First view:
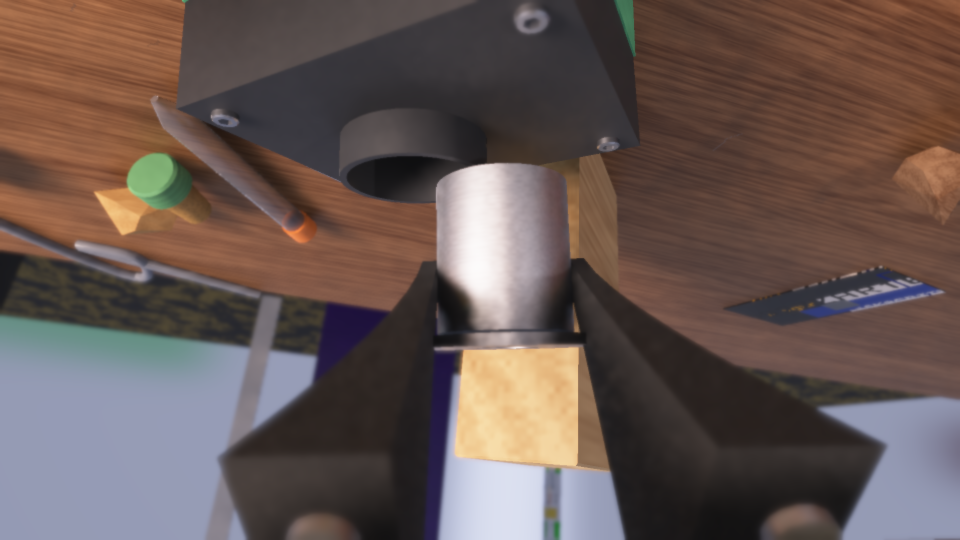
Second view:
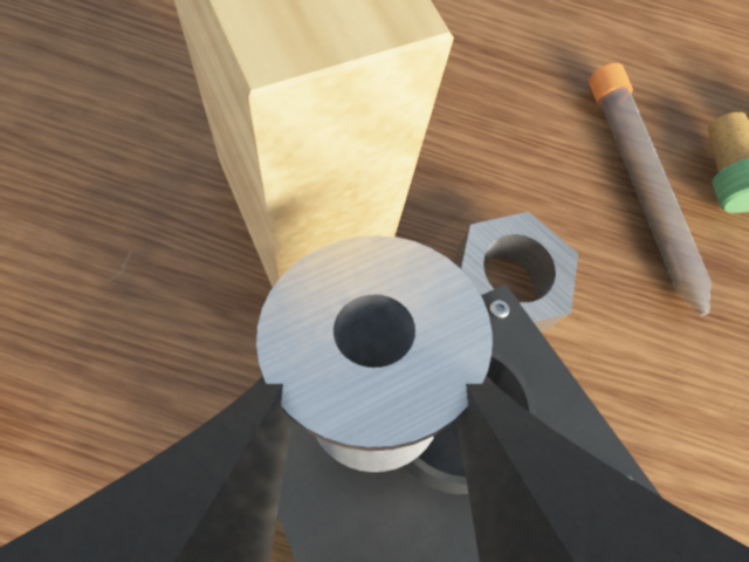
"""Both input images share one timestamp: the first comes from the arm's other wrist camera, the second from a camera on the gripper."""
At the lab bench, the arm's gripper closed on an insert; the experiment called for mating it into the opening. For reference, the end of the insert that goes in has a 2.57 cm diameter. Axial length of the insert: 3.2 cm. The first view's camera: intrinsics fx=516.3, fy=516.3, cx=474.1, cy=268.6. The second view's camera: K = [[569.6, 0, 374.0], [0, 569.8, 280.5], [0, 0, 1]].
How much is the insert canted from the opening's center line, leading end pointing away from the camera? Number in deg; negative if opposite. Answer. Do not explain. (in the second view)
0
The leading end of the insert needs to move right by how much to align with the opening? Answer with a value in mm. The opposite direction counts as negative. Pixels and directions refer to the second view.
16.9
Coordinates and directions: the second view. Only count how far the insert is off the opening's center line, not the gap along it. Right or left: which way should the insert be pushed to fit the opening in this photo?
It should be pushed to the right.
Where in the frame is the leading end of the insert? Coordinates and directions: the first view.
(501, 187)
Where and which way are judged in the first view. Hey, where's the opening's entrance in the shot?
(414, 181)
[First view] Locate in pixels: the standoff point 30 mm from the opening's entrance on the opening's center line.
(414, 333)
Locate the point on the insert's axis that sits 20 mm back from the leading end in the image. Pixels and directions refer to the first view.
(504, 286)
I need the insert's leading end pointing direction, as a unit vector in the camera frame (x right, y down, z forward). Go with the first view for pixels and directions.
[-0.02, -0.98, 0.17]
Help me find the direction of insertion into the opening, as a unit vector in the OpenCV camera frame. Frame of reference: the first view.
[-0.02, -0.98, 0.17]
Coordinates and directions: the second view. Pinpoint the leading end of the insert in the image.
(374, 404)
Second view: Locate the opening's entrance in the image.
(462, 407)
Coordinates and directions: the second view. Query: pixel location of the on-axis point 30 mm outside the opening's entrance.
(487, 340)
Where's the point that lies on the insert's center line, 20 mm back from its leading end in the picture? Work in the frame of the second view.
(374, 361)
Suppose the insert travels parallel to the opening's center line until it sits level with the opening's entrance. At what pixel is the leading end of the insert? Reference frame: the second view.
(374, 406)
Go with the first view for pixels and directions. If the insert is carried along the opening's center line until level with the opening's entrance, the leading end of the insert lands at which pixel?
(501, 180)
